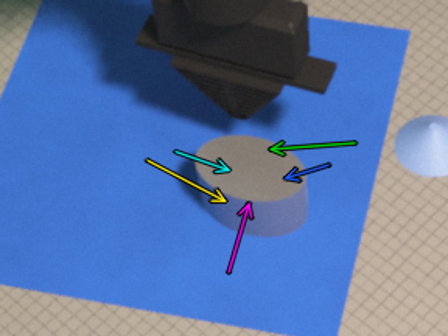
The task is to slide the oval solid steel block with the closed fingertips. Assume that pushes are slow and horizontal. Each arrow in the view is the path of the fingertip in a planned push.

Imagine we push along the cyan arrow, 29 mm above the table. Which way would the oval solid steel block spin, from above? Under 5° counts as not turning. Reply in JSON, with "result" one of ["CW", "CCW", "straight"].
{"result": "straight"}

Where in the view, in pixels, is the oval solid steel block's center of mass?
(252, 186)

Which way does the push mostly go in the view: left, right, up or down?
right
